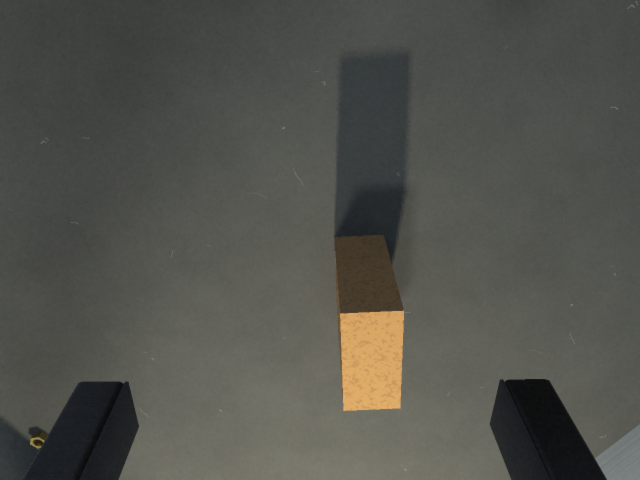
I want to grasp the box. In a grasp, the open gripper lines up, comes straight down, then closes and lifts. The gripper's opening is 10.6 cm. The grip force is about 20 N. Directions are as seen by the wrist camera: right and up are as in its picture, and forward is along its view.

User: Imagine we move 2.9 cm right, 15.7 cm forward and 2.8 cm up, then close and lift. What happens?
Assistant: It's held firmly, and lifts cleanly.

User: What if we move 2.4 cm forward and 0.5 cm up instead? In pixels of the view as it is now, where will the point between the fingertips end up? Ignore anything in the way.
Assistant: (315, 364)

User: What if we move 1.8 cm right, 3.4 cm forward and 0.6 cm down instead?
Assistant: (365, 389)

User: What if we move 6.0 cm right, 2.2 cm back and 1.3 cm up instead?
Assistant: (553, 382)

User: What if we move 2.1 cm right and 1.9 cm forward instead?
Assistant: (378, 384)

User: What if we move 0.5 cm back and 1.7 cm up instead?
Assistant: (314, 348)

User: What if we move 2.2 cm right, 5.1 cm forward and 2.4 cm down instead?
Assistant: (372, 420)

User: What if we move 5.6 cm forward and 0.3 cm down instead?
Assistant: (316, 364)

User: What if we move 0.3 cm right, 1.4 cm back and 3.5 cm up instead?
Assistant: (327, 288)
